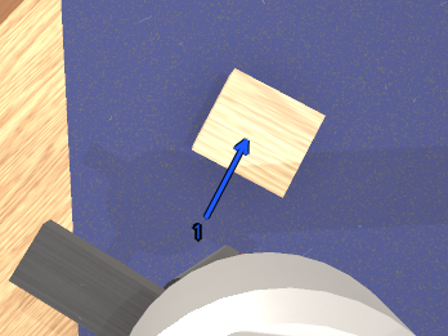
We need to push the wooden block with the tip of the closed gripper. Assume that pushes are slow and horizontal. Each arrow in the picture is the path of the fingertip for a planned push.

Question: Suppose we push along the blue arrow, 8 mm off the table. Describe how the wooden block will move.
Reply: It slides along with almost no turn.
